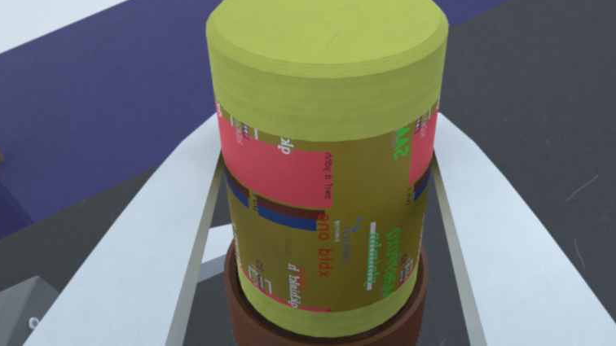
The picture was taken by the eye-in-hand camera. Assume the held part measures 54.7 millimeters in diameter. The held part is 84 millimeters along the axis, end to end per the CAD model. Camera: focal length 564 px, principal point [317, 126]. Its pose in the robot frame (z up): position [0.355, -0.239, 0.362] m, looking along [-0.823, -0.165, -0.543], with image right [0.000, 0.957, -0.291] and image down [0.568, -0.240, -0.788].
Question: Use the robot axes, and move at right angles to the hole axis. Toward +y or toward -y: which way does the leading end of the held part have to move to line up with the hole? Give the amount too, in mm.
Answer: 0.5 mm -y
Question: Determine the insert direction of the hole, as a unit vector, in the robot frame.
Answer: [0.00, -0.28, -0.96]
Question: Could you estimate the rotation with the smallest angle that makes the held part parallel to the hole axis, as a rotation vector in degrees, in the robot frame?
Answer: [0, 0, 0]
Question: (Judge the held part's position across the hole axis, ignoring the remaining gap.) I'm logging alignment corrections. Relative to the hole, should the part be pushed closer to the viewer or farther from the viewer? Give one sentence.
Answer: It should be pushed farther from the viewer.
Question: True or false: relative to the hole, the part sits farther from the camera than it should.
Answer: False
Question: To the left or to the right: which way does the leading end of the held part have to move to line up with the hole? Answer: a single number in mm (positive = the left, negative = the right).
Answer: 0.5
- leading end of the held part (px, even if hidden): [327, 264]
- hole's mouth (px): [325, 259]
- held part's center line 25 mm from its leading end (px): [327, 204]
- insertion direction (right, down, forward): [0.01, 0.82, 0.57]
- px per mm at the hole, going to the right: 3.2
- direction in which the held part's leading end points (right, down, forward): [0.01, 0.82, 0.57]
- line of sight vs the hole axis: 42 degrees
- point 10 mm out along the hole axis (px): [325, 237]
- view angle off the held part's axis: 42 degrees
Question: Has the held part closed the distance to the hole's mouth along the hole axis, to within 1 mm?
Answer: yes
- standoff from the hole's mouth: 0.6 mm
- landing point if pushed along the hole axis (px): [327, 265]
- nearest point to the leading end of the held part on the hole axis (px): [325, 258]
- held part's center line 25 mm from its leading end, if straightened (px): [327, 204]
